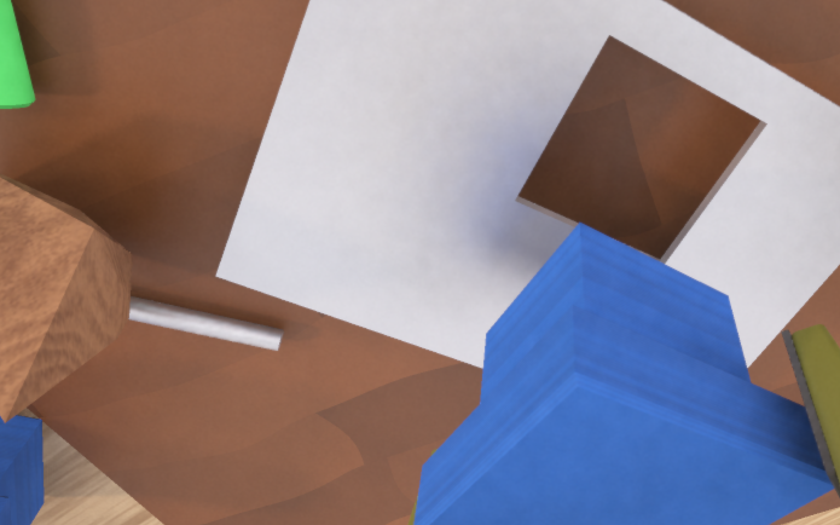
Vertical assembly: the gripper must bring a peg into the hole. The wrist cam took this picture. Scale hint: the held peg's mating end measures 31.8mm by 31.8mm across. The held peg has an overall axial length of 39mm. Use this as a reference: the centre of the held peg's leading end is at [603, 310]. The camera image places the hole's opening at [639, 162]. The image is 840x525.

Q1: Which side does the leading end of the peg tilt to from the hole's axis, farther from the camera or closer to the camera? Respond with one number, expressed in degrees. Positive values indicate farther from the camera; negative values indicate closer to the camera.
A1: -8

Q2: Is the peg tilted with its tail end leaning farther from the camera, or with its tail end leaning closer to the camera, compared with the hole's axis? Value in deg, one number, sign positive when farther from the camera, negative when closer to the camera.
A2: 8

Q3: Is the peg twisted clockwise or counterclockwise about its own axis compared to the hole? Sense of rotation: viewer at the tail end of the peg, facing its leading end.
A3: clockwise

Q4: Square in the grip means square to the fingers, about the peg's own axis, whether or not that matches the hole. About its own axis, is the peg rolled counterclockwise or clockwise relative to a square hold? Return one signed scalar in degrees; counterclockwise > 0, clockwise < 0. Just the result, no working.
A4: 29

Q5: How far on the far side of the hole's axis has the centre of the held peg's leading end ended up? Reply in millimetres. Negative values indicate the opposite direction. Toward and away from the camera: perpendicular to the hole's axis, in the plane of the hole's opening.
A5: 19

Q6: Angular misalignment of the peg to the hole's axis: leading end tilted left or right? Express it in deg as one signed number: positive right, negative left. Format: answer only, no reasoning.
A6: 8

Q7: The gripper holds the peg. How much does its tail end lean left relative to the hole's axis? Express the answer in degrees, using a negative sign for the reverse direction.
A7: 8
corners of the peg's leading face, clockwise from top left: [581, 225], [717, 292], [620, 378], [495, 327]
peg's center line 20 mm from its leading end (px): [610, 399]
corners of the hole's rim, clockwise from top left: [609, 34], [767, 123], [663, 266], [514, 200]
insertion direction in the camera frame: [-0.09, -0.56, 0.82]
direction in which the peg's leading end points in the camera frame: [0.00, -0.70, 0.71]
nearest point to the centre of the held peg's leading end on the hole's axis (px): [656, 198]
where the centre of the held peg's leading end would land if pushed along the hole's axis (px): [592, 267]
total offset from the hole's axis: 24 mm
